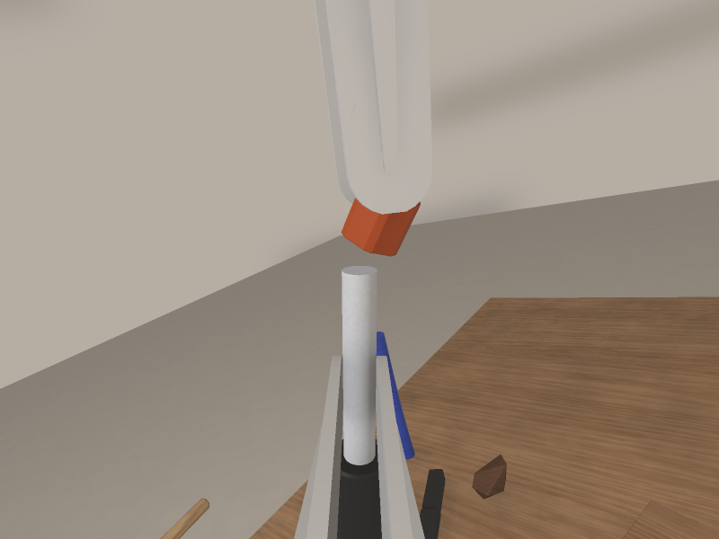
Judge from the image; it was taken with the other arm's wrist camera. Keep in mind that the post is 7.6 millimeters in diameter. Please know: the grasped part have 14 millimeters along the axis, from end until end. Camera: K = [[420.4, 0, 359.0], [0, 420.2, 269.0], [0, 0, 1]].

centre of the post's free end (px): (359, 270)

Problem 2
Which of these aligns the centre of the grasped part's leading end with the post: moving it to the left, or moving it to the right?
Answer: left
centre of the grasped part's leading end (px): (369, 240)

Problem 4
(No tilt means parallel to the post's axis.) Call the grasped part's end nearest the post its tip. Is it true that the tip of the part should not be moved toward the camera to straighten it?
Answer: No

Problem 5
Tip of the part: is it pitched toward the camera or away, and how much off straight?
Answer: Away, 11°
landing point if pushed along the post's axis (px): (369, 253)
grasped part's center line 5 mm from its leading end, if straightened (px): (369, 220)

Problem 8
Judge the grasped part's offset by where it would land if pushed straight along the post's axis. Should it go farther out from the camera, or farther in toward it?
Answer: Farther in toward the camera, 16.0 mm.

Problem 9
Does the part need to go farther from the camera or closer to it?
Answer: Closer to the camera, by 16.0 mm.
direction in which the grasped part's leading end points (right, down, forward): [-0.38, 0.83, 0.41]
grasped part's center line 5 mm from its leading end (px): (377, 222)
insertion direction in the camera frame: [0.00, 0.96, 0.26]
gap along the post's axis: 3.3 mm

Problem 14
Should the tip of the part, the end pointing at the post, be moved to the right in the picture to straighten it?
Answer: Yes

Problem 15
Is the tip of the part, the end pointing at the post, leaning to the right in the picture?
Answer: No
